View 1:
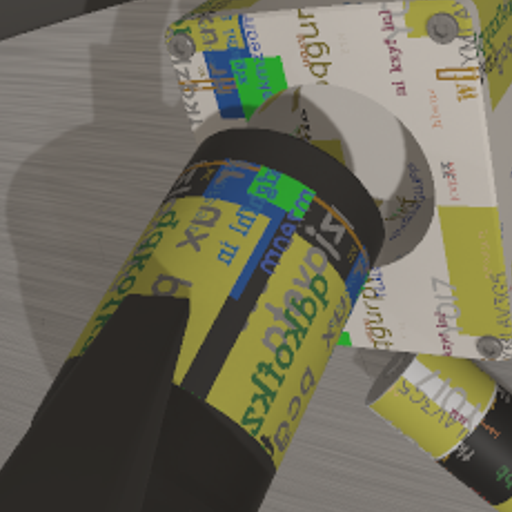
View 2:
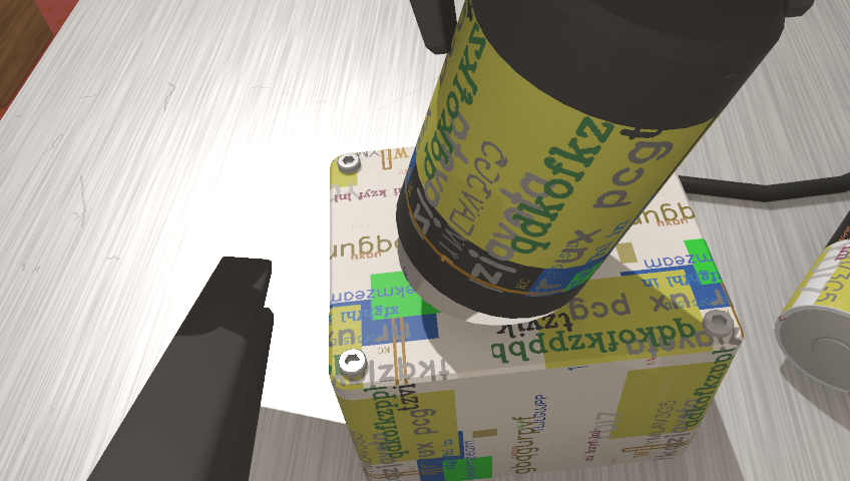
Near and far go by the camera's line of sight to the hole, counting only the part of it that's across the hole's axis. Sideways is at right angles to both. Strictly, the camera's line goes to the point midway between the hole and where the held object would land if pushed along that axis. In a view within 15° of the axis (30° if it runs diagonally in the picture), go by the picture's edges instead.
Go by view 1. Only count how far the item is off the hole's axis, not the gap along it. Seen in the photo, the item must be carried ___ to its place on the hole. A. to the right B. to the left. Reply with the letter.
A
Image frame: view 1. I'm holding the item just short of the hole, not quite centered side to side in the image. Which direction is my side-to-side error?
Leftward.
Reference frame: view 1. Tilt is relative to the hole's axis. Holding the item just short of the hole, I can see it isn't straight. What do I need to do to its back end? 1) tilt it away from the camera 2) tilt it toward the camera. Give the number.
2
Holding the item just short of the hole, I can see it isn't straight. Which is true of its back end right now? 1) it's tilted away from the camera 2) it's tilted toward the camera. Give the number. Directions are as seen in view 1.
1
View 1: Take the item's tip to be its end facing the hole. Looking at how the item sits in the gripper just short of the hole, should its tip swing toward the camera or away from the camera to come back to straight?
Its tip should swing 15.6° away from the camera.
